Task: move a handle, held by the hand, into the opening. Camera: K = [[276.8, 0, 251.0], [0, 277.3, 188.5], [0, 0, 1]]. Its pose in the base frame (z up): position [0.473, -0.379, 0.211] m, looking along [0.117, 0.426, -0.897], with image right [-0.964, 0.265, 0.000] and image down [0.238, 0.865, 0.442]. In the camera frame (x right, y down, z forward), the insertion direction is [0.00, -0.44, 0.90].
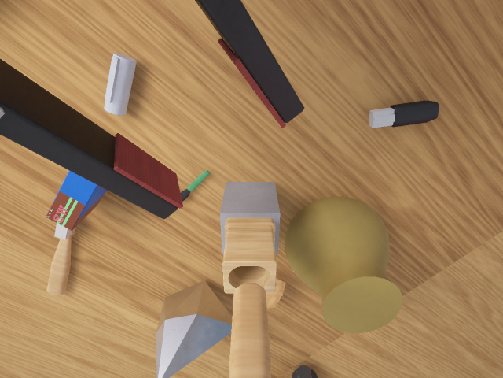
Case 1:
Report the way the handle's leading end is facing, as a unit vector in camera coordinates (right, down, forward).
[-0.01, -0.44, 0.90]

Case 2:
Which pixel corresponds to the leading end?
[249, 286]

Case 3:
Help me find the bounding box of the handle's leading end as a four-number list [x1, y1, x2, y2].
[240, 282, 259, 291]

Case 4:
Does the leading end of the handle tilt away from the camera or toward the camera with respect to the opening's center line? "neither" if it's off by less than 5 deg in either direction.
neither

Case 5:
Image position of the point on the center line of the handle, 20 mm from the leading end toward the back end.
[250, 320]

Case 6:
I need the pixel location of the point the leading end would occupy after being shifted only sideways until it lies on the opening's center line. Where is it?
[249, 295]

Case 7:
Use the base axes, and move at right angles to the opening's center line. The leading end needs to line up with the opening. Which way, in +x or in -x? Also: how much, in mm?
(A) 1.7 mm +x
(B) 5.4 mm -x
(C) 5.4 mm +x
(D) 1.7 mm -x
A

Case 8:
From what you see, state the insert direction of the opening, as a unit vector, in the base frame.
[0.00, 0.00, -1.00]

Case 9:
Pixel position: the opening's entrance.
[249, 278]

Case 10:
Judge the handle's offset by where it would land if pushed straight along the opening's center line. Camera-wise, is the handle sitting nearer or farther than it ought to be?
nearer
